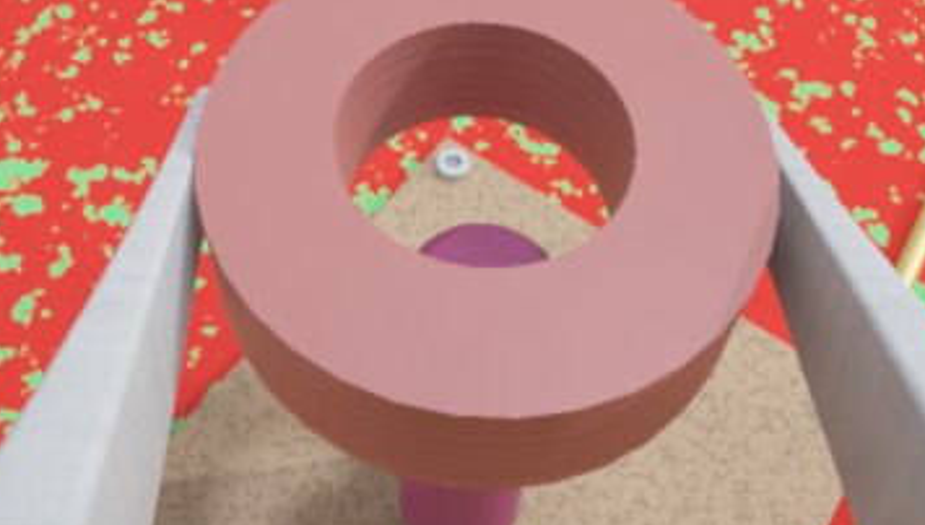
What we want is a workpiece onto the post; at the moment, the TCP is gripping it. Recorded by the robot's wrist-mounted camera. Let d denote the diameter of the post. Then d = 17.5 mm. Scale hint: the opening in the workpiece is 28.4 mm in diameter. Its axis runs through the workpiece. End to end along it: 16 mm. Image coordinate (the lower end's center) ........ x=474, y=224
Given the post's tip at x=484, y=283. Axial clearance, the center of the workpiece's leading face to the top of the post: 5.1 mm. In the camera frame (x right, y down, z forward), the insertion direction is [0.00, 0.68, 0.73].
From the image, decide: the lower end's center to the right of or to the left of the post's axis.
left
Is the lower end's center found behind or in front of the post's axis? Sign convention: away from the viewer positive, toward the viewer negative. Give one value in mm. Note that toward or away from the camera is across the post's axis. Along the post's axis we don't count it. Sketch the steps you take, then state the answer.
Lower end at x=474, y=224, post at x=484, y=283
Gap along the axis ≈ 5.1 mm
Pushed straight on, it lands at x=472, y=250
Its miss has a component of 31.9 px away from the viewer
Scale that way ≈ 8.25 px/mm
Offset = 31.9 / 8.25 = 3.9 mm
Answer: 3.9
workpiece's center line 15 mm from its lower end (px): x=483, y=140
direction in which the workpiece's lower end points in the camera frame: [0.00, 0.68, 0.74]
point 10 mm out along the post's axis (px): x=490, y=233
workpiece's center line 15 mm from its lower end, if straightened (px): x=483, y=139
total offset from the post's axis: 4.2 mm
